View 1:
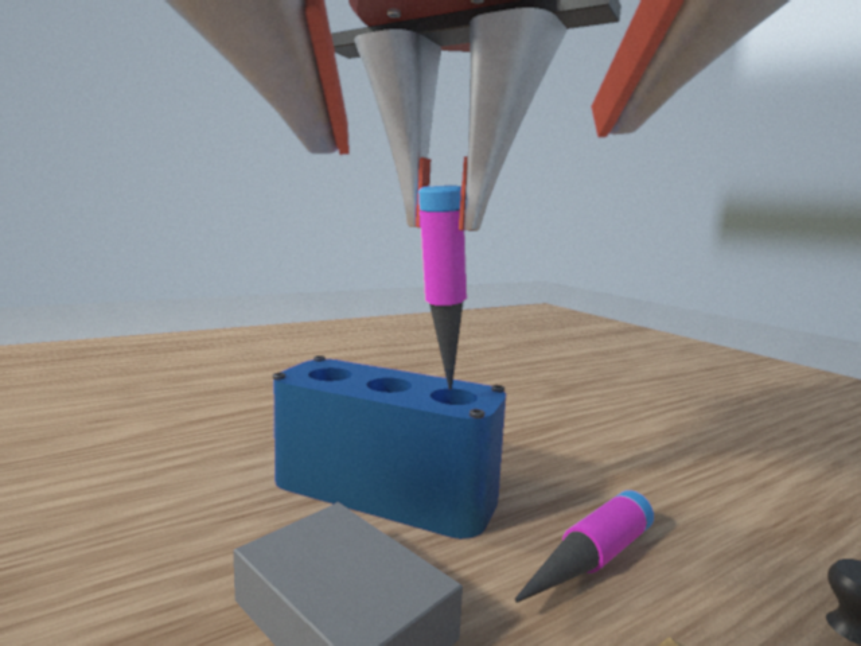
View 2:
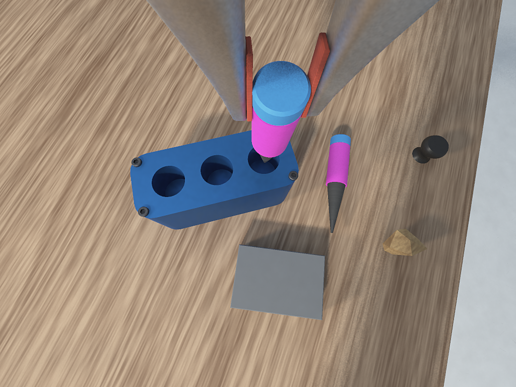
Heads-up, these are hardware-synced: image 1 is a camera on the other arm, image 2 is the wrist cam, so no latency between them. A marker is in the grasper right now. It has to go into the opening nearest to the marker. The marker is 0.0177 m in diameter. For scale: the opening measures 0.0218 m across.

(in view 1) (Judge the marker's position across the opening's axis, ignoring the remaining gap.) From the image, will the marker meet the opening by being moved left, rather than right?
No
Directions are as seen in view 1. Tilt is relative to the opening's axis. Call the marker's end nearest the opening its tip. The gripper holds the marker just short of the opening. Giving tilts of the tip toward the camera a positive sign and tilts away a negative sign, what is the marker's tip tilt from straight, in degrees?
-8°
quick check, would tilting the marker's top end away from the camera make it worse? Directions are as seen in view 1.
no
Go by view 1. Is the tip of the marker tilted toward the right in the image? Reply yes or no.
yes
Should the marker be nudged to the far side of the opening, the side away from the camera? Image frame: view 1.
Yes
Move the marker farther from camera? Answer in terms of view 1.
Yes
